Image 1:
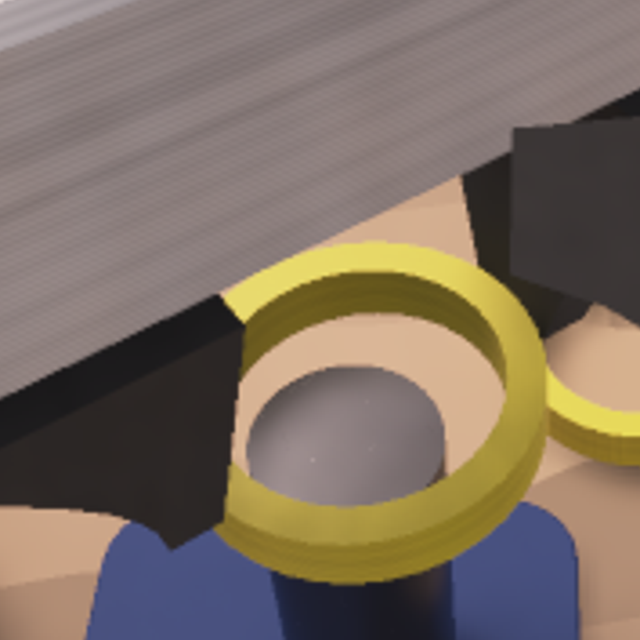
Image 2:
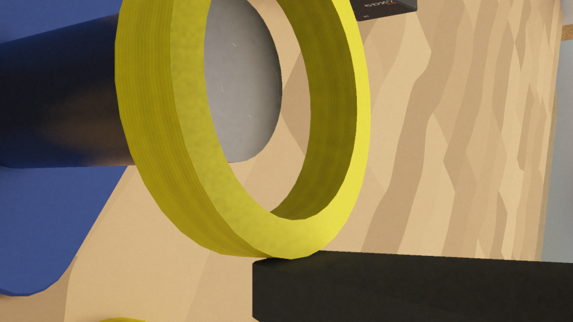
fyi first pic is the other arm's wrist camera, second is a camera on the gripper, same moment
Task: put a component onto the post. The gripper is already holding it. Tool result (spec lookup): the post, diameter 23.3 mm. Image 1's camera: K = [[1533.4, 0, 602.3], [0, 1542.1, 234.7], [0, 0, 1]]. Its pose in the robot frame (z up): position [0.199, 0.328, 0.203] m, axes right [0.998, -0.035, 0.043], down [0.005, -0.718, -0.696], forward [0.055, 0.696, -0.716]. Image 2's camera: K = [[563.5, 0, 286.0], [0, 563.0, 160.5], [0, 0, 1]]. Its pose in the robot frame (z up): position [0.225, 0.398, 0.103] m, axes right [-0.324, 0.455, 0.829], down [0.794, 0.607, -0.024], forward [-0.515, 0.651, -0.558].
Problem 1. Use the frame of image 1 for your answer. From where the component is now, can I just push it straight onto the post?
Yes. It's lined up and straight, so push it straight on.
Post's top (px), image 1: [346, 441]
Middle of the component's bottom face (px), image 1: [366, 423]
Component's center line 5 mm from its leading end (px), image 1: [362, 397]
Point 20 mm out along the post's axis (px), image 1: [332, 330]
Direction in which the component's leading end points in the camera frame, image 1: [-0.02, 0.68, 0.73]
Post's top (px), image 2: [233, 76]
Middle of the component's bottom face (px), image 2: [244, 92]
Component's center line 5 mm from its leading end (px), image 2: [275, 87]
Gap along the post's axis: 2.3 mm
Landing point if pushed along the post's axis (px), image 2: [230, 94]
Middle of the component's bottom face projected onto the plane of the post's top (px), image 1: [367, 435]
